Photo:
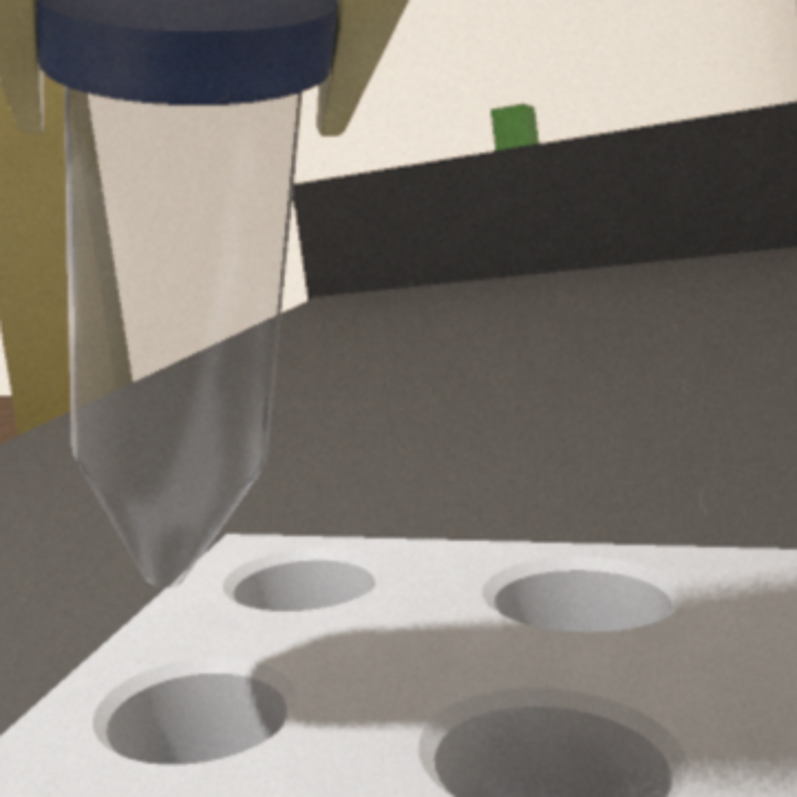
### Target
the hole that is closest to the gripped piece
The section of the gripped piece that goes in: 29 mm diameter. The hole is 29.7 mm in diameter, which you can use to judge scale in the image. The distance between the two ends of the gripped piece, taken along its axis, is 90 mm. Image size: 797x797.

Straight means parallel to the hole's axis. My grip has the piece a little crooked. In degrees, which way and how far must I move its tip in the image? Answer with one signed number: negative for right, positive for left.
-8°
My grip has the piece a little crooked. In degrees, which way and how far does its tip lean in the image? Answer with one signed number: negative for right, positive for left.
8°
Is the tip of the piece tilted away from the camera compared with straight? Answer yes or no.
yes
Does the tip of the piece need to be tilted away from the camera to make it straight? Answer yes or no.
no
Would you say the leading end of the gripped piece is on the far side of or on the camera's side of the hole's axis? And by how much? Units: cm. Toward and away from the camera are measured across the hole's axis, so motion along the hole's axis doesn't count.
0.00 cm
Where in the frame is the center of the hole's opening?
[194, 705]
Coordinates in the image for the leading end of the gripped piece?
[164, 571]
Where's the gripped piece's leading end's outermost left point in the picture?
[142, 572]
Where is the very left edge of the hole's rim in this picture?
[104, 720]
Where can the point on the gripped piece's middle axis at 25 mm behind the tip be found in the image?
[169, 446]
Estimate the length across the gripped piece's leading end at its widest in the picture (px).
45
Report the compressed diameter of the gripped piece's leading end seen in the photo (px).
32
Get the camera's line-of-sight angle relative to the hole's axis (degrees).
63
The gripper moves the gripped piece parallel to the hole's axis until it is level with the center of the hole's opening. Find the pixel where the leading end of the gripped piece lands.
[186, 707]
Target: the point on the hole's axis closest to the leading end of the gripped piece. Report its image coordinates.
[173, 570]
